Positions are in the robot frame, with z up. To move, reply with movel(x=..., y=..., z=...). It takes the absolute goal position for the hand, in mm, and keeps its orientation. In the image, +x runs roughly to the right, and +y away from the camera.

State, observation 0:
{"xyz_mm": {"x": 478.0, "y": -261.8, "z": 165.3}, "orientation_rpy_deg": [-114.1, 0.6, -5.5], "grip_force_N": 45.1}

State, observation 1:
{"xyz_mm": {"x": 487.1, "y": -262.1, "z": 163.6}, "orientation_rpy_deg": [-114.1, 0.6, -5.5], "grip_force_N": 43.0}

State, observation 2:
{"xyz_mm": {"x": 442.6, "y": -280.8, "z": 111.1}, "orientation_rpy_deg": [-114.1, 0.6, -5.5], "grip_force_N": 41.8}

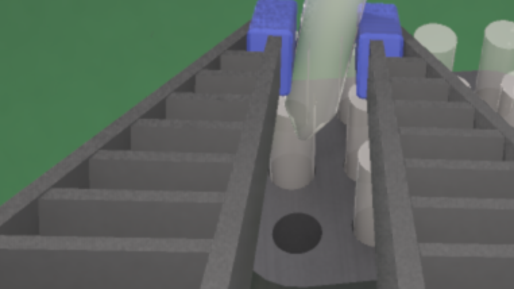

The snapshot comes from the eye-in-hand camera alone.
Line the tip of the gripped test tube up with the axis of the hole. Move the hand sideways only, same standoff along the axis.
movel(x=441.7, y=-279.2, z=111.1)
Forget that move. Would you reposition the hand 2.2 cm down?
movel(x=442.6, y=-280.8, z=89.1)
